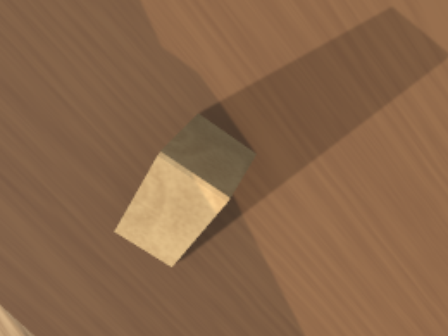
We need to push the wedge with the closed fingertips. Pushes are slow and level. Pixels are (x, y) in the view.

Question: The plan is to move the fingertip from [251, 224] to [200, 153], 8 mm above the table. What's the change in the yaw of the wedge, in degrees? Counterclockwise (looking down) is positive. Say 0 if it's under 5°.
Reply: 36
